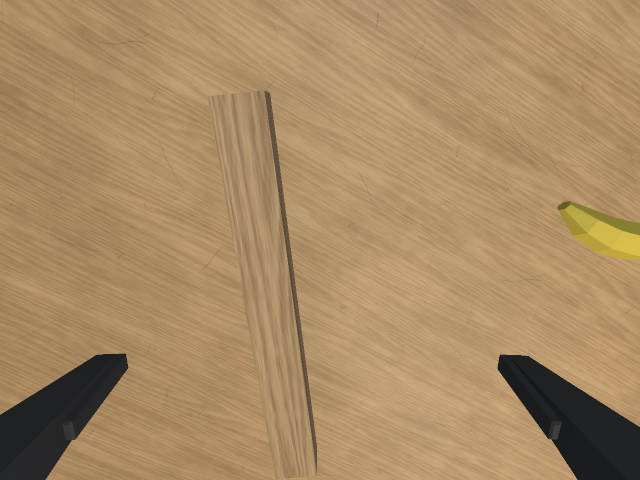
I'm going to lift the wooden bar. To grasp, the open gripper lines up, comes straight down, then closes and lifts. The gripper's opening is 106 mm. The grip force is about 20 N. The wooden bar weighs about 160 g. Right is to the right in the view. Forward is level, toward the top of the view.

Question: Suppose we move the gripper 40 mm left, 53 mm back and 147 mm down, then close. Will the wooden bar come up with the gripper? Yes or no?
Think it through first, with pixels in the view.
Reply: Open fingertips: [178, 299] and [333, 300]
Their height above the table: 18 mm
Way in: clear.
The fingers overlap it by 12 mm from their tips.
Width at the pads: 32 mm
Once gripped, the pads press on it about 5° from head-on.
Weight: about 160 g
Center of mass: [273, 306], 7 mm horizontally from the middle of where it's gripped
The pads can hold that.
Answer: Yes

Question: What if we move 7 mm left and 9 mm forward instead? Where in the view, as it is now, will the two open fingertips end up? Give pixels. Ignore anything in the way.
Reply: [98, 332] and [477, 334]
